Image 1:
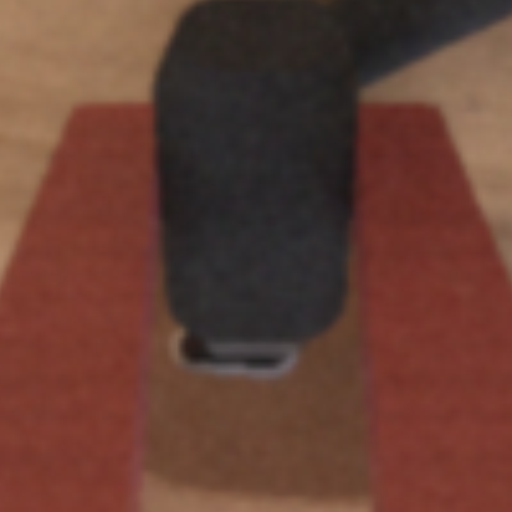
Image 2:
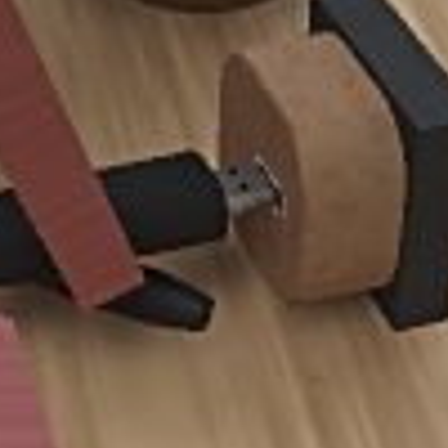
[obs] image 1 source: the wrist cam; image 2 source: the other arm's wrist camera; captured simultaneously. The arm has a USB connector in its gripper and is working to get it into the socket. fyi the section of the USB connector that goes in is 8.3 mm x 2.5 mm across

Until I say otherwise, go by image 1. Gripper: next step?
Roll the USB connector 5 deg clockwise, as seen from its back end. Shift the USB connector 2 mm left. Then slide it straight in.
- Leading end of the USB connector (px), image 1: (256, 343)
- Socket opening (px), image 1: (233, 349)
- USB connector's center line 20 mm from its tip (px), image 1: (256, 207)
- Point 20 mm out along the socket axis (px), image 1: (231, 213)
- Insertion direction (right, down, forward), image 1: [0.00, 0.61, 0.79]
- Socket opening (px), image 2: (269, 186)
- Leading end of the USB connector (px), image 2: (263, 182)
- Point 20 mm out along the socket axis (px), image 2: (116, 219)
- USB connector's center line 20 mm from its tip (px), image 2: (110, 215)
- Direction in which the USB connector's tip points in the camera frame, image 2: [0.97, -0.21, 0.14]
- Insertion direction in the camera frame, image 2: [0.97, -0.21, 0.14]
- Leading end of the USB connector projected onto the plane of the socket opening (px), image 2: (264, 182)
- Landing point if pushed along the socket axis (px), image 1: (256, 344)
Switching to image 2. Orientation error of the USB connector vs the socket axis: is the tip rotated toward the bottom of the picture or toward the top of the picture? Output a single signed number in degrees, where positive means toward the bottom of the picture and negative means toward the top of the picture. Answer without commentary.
0
